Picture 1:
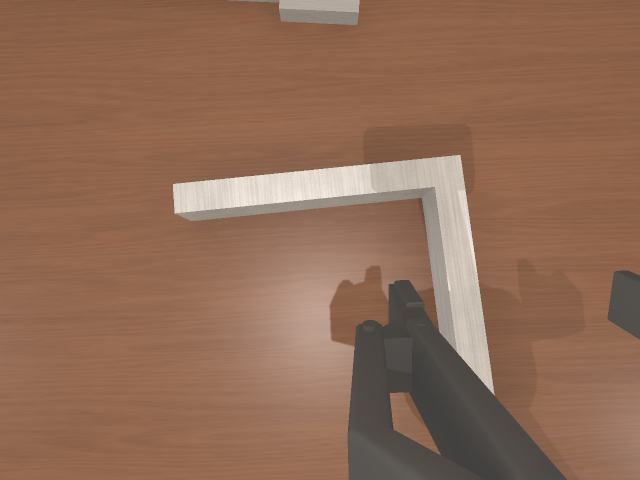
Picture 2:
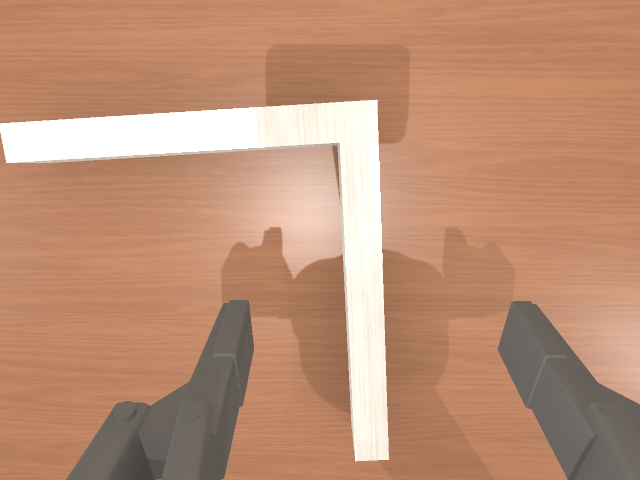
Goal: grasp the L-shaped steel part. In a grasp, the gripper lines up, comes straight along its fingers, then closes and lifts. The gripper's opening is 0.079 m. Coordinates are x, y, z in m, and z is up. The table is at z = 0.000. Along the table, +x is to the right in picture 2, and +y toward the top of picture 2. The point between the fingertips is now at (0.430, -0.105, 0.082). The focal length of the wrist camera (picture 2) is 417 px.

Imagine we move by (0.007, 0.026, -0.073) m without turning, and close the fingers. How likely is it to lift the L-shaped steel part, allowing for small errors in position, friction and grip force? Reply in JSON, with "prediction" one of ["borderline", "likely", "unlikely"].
{"prediction": "borderline"}
